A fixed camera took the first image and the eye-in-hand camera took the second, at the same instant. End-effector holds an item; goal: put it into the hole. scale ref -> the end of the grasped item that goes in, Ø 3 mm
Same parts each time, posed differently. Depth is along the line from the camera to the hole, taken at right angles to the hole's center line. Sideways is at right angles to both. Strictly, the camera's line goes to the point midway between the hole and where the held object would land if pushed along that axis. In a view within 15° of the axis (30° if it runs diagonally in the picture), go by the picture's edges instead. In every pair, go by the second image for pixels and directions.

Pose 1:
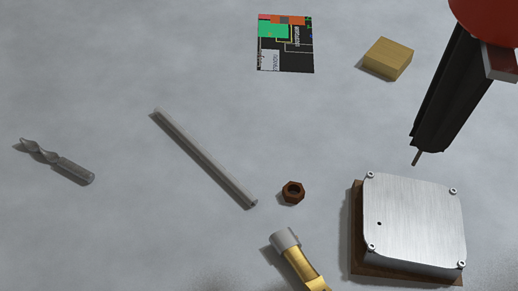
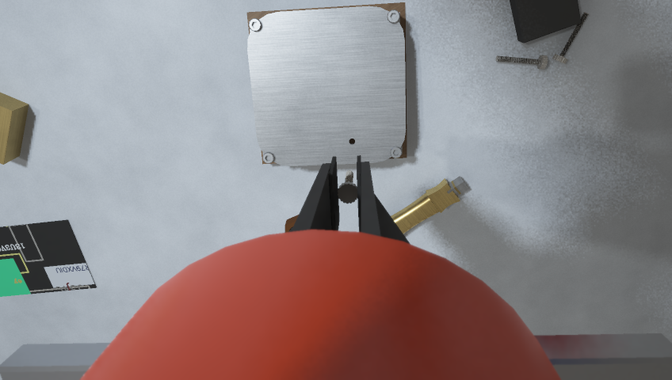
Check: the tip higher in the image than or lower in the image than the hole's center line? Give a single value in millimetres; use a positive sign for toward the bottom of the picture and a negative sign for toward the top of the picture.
-1.0
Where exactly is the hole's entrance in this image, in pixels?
[352, 141]
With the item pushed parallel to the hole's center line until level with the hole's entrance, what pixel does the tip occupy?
[352, 139]

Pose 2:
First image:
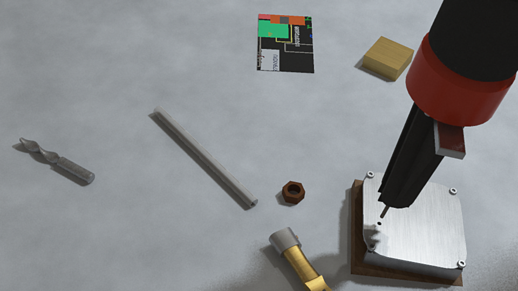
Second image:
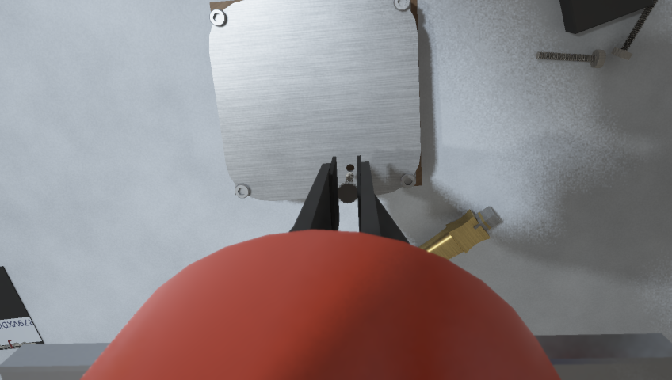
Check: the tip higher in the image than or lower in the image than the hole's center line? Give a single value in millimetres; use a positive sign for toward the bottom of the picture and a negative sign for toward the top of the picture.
0.9
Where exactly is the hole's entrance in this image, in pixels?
[350, 168]
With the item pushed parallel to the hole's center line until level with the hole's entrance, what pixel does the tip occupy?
[350, 170]

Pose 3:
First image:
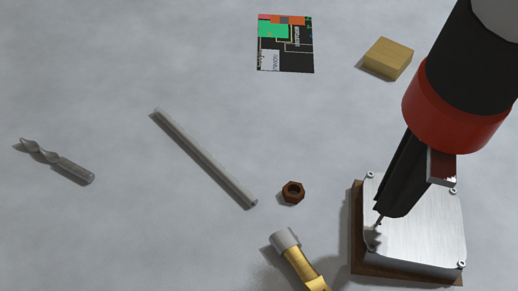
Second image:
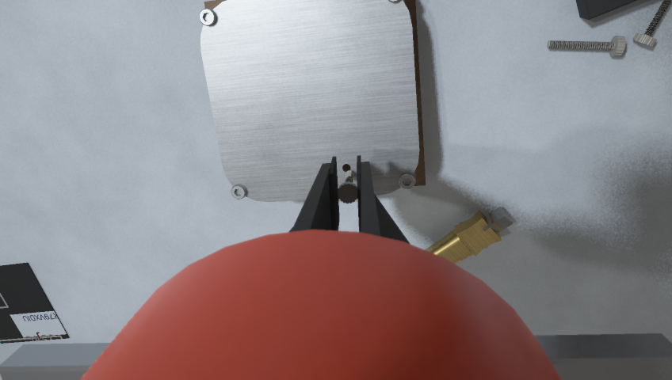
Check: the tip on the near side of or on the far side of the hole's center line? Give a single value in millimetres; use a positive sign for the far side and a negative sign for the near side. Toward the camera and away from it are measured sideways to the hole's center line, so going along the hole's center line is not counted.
1.2
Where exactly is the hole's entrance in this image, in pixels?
[346, 167]
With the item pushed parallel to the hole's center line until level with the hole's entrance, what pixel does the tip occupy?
[350, 172]

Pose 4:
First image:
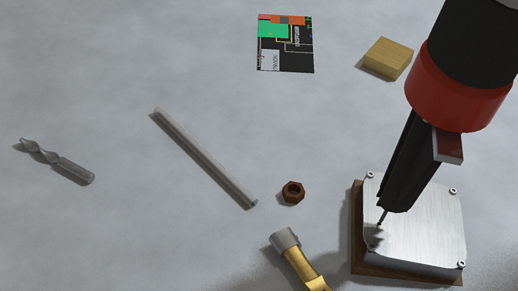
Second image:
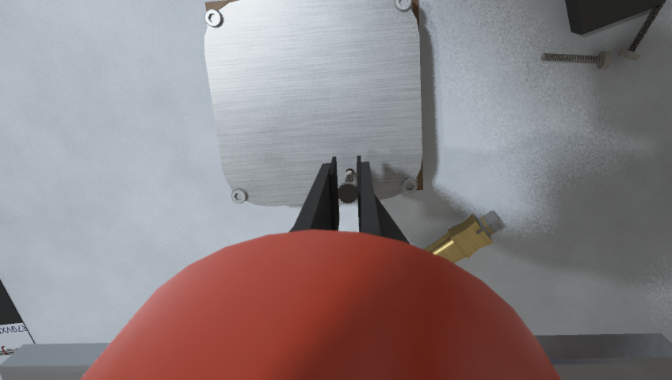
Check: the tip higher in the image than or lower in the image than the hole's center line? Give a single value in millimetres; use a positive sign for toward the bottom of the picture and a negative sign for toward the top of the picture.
-0.1
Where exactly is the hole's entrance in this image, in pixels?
[350, 172]
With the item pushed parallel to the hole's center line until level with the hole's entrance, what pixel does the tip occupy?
[349, 172]

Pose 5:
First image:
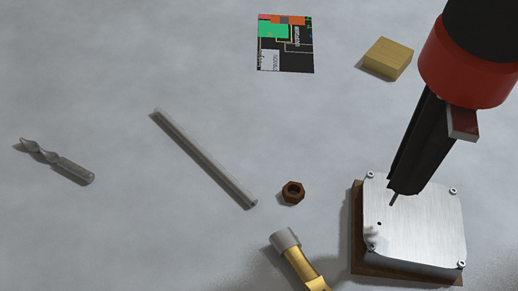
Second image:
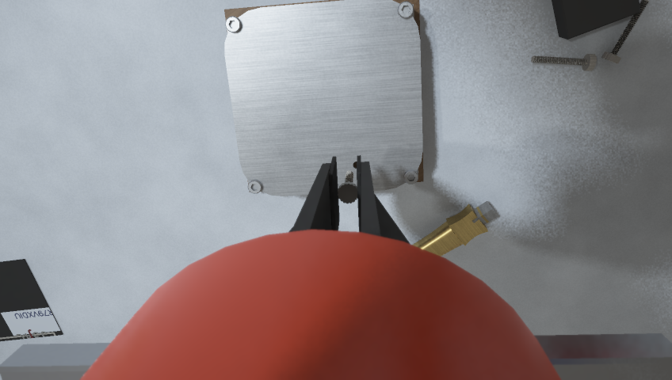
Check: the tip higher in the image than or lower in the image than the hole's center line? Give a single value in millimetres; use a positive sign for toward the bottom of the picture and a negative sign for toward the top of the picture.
-1.7
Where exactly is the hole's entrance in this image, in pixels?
[356, 165]
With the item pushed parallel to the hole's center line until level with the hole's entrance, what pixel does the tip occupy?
[350, 161]

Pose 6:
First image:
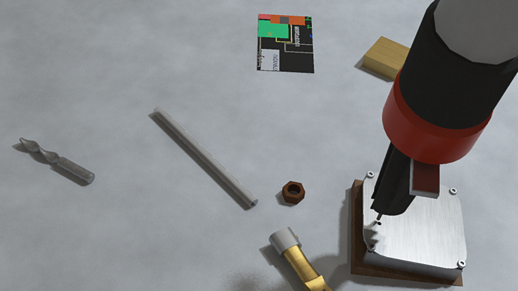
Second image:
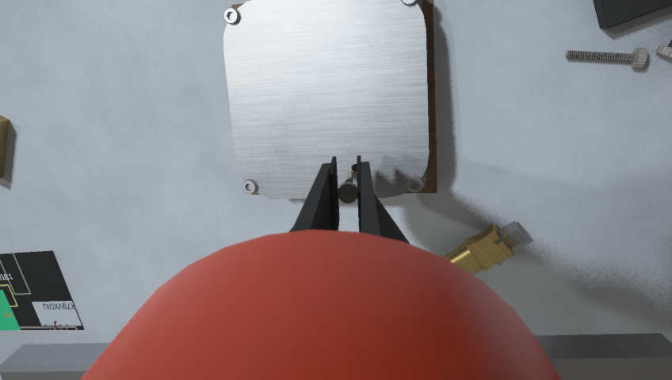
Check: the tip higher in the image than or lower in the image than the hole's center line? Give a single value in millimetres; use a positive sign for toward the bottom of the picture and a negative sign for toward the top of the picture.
1.9
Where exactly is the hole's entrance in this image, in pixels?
[355, 168]
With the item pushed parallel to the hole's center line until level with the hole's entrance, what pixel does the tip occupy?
[351, 172]
